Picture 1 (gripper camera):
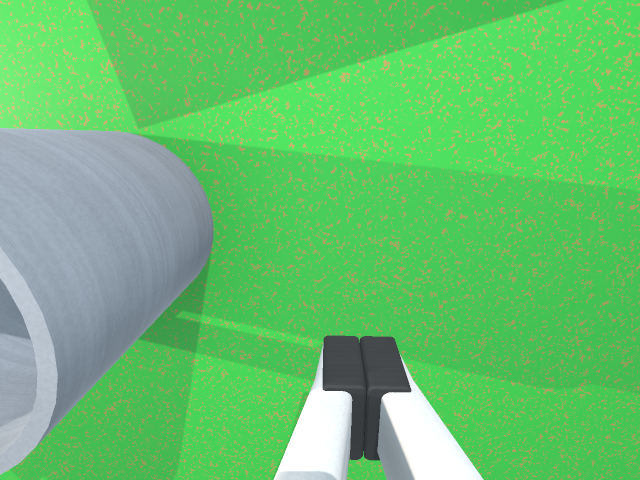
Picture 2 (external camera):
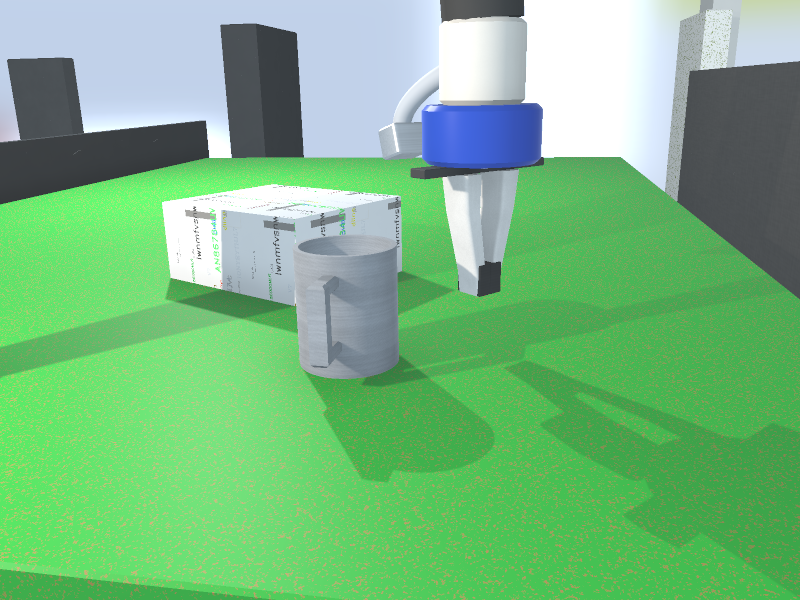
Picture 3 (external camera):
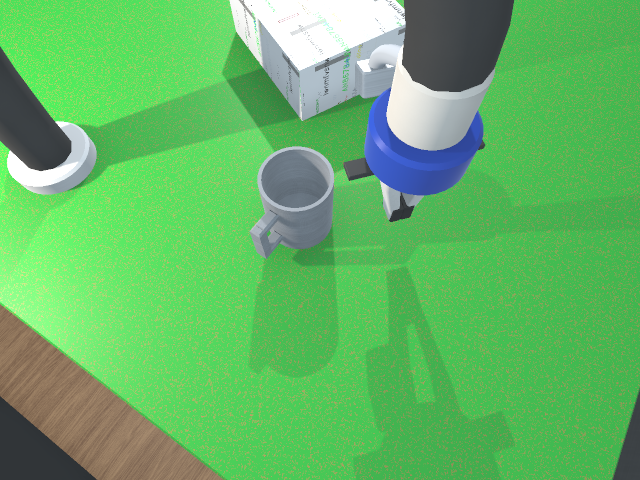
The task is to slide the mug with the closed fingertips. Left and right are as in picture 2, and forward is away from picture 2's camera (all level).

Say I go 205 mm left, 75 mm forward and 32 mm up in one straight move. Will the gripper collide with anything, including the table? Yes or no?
No
